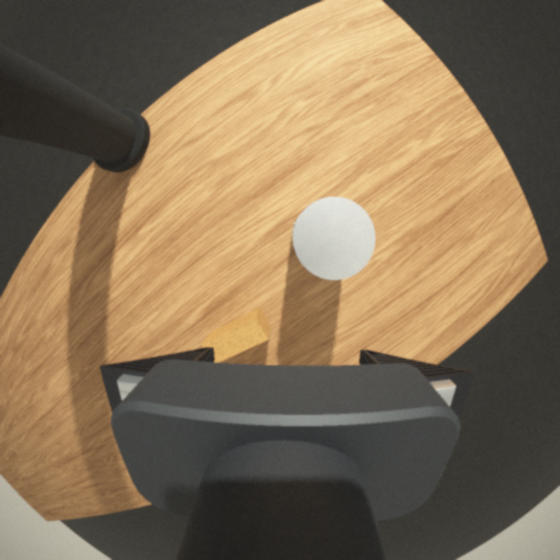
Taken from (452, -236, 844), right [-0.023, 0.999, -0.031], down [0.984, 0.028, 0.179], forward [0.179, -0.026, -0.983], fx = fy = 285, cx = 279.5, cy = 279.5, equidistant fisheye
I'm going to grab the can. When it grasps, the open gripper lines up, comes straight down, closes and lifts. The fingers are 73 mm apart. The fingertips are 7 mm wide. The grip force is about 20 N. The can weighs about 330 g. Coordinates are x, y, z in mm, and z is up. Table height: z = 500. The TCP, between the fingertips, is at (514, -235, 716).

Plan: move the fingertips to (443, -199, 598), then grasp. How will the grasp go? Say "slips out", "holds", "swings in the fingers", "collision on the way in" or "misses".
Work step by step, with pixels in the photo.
Open fingertips: (289, 219) and (372, 222)
Their height above the table: 98 mm
Way in: clear.
The fingers overlap it by 24 mm from their tips.
Width at the pads: 61 mm
Once gripped, the pads press on it about 15° from head-on.
Weight: about 330 g
Center of mass: (325, 236), 15 mm horizontally from the middle of where it's gripped
The pads can hold that.
Answer: holds

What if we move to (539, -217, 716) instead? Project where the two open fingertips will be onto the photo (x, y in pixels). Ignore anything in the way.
(251, 397) and (385, 395)

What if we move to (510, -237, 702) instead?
(217, 337) and (352, 339)

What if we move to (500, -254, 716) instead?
(178, 326) and (325, 331)

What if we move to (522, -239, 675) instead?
(224, 339) and (337, 341)

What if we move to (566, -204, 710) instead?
(274, 430) and (393, 425)

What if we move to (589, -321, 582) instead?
(172, 358) and (238, 363)

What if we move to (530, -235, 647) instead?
(238, 335) and (336, 337)

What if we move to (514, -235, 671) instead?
(231, 324) and (343, 326)
